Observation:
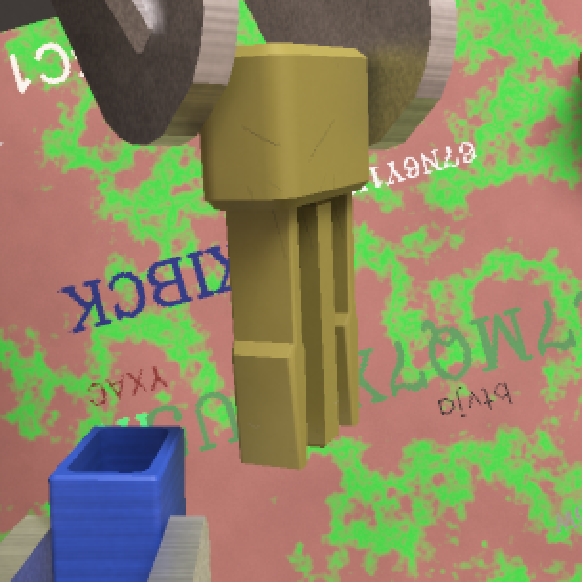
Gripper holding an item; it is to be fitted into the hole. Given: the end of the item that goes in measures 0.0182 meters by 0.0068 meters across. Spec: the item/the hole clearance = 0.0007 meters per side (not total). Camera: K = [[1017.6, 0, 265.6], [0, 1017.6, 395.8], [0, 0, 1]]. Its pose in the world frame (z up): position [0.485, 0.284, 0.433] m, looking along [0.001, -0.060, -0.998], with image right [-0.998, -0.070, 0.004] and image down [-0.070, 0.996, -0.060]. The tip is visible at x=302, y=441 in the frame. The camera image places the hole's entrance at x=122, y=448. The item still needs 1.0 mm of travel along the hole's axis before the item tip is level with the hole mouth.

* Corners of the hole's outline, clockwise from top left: x=101, y=427, x=171, y=428, x=147, y=472, x=63, y=471
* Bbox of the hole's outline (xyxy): [63, 427, 171, 472]
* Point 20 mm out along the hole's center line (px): x=117, y=261
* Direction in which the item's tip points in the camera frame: [0.05, 0.96, 0.27]
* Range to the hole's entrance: 11.1 cm
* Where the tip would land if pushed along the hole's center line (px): x=302, y=450
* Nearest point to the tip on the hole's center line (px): x=122, y=439
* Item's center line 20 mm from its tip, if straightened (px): x=304, y=252
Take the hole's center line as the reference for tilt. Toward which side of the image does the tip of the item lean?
Right
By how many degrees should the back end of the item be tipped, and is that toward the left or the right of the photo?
3°, toward the right.
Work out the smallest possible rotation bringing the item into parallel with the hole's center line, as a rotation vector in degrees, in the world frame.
[5, 0, -3]
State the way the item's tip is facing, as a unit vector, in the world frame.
[-0.12, 0.94, -0.33]
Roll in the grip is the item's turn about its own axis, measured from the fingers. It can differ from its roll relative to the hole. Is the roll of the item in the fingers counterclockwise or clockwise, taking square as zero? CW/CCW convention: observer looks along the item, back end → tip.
Counterclockwise
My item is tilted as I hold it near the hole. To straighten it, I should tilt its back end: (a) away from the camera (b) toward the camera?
a
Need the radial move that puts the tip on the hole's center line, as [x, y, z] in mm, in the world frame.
[19.4, 1.1, -1.0]
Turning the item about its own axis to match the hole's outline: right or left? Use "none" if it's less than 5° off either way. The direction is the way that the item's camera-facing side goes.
Right
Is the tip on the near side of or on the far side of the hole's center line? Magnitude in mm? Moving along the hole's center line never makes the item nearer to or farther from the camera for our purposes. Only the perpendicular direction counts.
2 mm to the near side
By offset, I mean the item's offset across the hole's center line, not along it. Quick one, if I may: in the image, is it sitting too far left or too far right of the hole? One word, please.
right
